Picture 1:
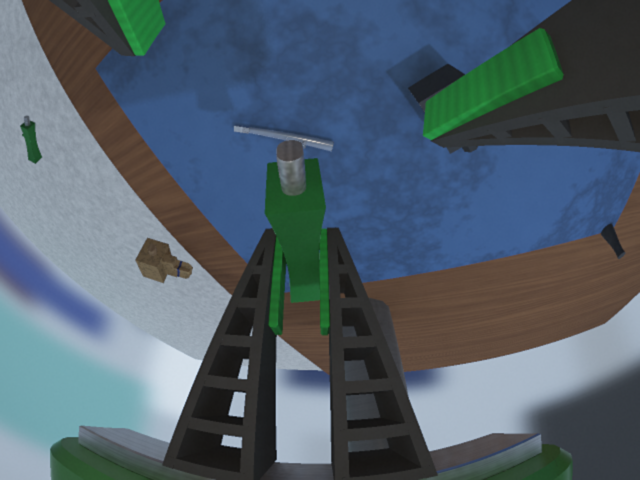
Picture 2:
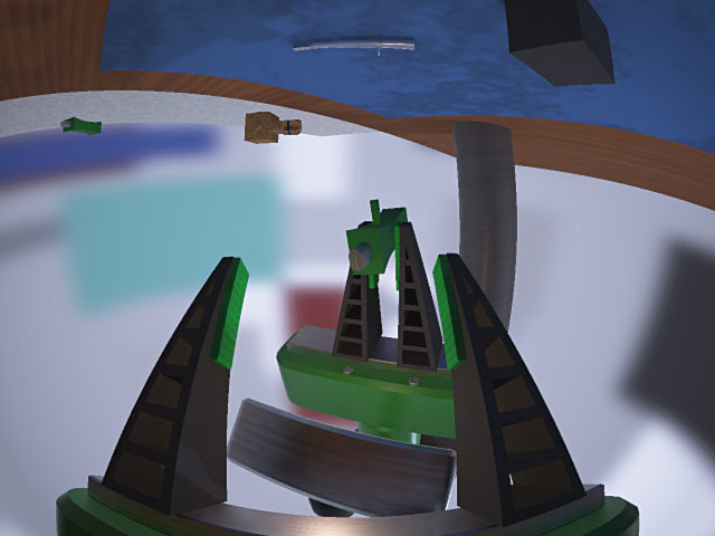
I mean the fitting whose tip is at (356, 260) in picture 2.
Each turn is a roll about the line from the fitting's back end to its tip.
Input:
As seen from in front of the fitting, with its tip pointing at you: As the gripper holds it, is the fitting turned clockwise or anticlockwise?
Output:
anticlockwise

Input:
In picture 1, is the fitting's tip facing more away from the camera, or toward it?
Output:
toward

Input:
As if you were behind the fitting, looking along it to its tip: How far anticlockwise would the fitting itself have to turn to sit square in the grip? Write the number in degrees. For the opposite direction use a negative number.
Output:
5
